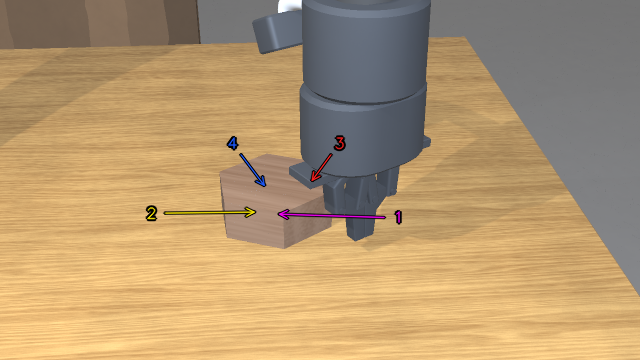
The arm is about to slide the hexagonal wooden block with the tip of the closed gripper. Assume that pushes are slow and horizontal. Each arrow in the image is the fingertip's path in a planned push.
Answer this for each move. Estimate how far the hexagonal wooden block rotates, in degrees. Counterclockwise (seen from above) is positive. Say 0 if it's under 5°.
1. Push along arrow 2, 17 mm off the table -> 22
